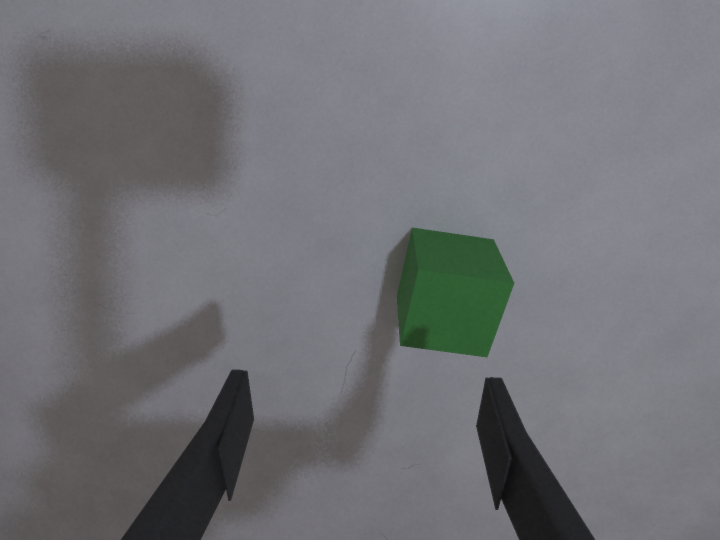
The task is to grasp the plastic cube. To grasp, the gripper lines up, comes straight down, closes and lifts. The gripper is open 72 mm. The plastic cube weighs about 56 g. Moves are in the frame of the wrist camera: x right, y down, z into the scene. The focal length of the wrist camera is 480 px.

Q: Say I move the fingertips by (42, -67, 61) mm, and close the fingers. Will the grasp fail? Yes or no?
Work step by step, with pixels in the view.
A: Open fingertips: (377, 207) and (541, 211)
Their height above the table: 10 mm
Way in: clear.
Between the pads: nothing. They close 3 mm to the side of it.
Answer: Yes
